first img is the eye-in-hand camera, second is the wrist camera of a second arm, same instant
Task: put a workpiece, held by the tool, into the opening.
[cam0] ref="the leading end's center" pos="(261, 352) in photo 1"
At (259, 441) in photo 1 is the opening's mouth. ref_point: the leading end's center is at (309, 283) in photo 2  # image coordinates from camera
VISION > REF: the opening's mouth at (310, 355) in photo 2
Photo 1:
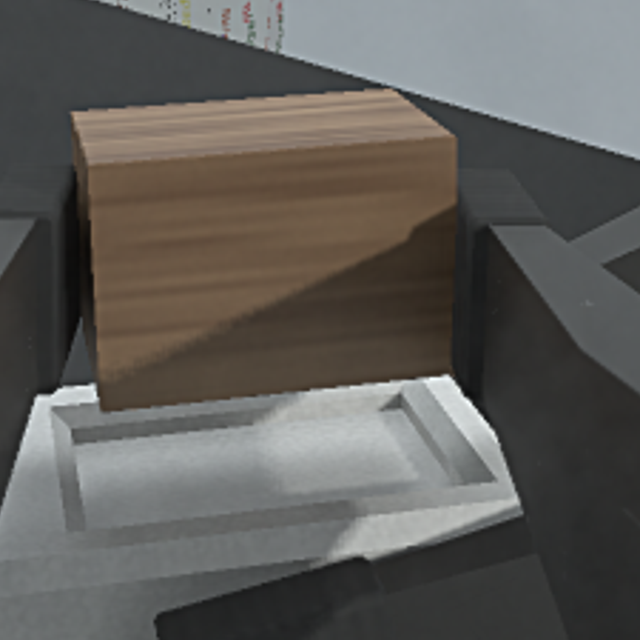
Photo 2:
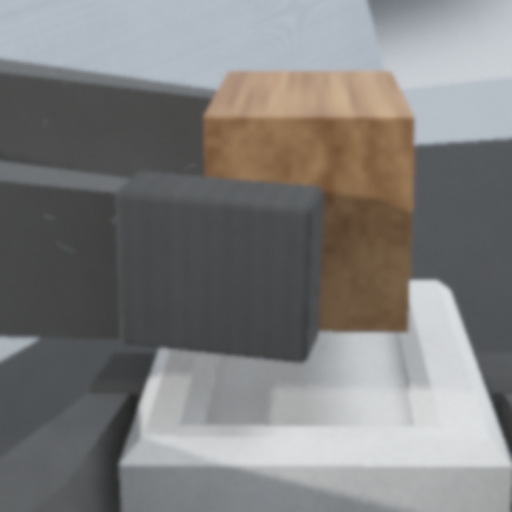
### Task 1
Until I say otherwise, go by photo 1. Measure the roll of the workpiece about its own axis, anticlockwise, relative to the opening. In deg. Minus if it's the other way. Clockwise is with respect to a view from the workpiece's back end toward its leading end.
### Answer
0
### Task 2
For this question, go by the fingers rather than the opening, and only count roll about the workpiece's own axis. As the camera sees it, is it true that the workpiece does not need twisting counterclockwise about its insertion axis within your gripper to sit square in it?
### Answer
Yes
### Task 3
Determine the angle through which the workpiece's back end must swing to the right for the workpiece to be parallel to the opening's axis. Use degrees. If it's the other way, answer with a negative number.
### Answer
0
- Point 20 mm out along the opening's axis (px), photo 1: (253, 248)
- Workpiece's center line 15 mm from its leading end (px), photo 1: (256, 204)
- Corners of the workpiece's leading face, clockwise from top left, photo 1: (82, 330), (396, 299), (457, 375), (100, 413)
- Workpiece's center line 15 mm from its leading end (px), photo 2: (309, 160)
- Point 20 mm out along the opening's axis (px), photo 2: (310, 196)
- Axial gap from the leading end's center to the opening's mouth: 0.9 cm
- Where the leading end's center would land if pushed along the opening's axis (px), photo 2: (309, 356)
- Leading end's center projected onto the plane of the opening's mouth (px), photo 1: (263, 441)
